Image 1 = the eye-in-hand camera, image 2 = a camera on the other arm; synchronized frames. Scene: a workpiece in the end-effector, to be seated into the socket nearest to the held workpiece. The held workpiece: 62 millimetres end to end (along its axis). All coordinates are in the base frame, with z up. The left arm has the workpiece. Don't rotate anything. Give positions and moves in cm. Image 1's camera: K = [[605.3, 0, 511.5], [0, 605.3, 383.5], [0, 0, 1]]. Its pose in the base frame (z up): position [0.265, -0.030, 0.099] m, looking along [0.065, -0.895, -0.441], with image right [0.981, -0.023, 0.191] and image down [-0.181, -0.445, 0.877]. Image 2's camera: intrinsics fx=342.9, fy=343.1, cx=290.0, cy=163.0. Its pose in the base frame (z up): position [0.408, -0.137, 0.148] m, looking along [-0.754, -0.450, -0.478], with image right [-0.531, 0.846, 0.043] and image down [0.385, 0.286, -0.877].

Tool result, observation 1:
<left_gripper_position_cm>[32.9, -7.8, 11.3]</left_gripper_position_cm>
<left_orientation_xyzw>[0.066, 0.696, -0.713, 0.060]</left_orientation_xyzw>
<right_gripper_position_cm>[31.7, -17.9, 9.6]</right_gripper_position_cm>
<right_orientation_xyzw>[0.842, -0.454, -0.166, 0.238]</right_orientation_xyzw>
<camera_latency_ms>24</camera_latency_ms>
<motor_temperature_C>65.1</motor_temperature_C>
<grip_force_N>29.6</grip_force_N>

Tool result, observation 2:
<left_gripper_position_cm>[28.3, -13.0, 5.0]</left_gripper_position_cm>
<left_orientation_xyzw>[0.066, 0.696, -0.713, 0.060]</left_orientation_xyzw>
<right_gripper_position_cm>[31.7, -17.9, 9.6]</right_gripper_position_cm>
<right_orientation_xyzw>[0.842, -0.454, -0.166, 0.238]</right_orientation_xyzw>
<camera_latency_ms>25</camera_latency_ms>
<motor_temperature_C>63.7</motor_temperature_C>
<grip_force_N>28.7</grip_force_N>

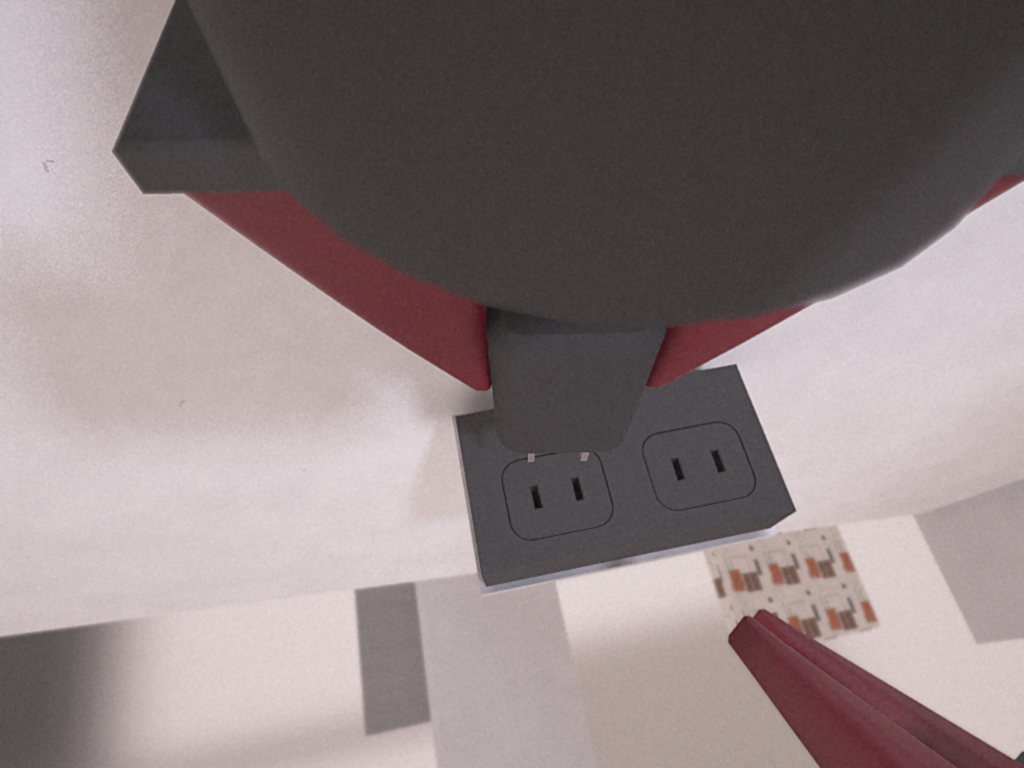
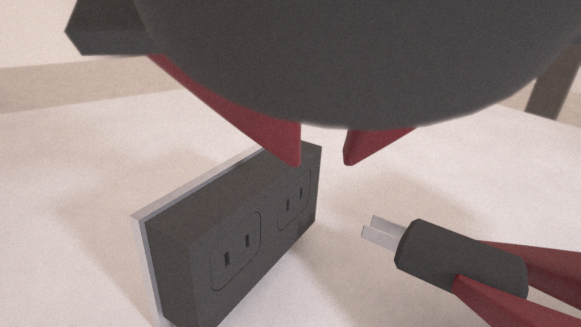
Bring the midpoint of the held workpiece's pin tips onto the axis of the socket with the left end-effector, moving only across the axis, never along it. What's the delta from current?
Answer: [0.2, 0.0, 0.0]
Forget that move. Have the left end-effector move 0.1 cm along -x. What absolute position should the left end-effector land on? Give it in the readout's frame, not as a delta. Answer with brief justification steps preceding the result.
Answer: Now at [28.3, -13.0, 5.0]
Move by [-0.1, 0.0, 0.0]
x: 28.3 - 0.1 = 28.2
y: -13.0 + 0.0 = -13.0
z: 5.0 + 0.0 = 5.0
Answer: [28.2, -13.0, 5.0]
